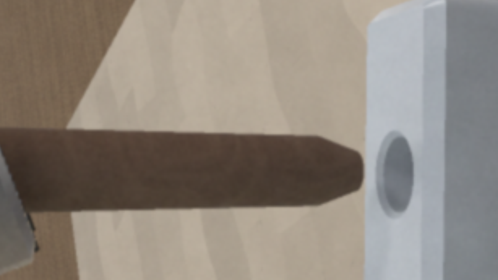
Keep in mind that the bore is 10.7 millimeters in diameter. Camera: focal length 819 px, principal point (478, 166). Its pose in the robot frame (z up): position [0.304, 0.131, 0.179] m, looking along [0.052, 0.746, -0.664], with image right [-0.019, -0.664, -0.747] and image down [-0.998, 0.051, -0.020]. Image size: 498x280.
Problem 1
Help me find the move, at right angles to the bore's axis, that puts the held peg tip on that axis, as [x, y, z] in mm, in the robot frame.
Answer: [-0.6, -3.1, 0.6]
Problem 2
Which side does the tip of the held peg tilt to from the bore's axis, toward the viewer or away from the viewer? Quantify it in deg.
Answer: away, 1.1°
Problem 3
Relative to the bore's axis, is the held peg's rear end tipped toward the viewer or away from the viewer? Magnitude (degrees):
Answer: toward, 1.1°
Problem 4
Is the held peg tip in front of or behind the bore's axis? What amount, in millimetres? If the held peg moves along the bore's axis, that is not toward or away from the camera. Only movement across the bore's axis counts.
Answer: behind, 3.1 mm
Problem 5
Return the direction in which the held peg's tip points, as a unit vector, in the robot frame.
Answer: [0.01, -0.16, -0.99]
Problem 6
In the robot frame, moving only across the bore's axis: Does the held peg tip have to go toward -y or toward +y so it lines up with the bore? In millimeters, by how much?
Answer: -y, 3.1 mm
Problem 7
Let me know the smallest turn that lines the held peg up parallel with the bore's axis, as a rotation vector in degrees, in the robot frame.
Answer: [-1, 0, 0]
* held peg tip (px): (355, 171)
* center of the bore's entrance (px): (393, 174)
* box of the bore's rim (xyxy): [378, 136, 411, 213]
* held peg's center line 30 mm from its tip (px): (123, 170)
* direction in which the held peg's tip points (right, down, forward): [0.84, 0.01, 0.53]
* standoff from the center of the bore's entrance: 4.3 mm
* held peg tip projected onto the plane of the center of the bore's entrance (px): (384, 171)
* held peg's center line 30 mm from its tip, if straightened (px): (122, 169)
